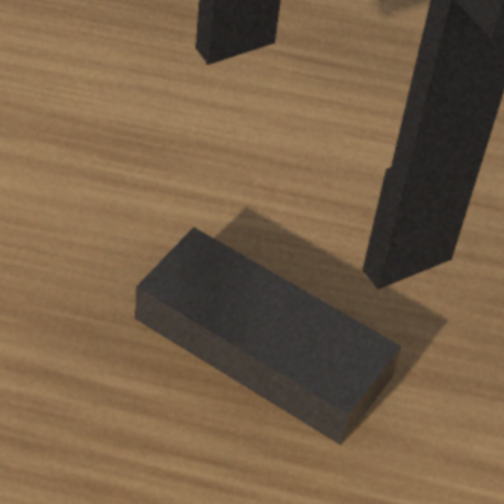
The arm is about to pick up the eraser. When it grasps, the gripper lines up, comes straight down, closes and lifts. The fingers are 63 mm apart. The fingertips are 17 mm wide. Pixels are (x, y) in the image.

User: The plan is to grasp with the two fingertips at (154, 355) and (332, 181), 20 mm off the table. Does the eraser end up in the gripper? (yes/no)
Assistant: no
